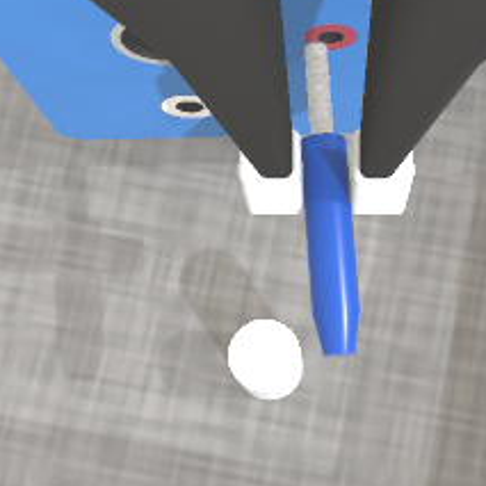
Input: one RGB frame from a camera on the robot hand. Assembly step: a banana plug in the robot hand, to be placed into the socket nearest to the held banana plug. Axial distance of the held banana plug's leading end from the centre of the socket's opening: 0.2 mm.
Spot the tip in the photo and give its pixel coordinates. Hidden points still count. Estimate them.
(315, 44)
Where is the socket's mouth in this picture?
(331, 37)
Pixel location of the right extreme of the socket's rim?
(343, 36)
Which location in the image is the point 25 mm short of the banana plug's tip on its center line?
(325, 180)
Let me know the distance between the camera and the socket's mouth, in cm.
16.5 cm
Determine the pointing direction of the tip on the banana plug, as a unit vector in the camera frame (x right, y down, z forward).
[-0.07, -0.98, 0.20]
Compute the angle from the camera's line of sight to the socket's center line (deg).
63
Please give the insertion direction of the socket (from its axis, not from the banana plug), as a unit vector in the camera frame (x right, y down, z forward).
[-0.03, -0.98, 0.22]
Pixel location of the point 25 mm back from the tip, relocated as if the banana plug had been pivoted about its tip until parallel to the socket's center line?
(318, 179)
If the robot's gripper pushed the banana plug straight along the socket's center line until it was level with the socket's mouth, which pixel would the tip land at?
(315, 43)
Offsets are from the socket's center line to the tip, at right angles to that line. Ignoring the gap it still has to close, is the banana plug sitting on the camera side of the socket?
No
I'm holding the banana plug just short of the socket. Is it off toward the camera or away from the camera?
It's off away from the camera.
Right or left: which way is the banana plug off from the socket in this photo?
It's off to the left.
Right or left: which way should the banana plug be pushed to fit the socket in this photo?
It should be pushed to the right.
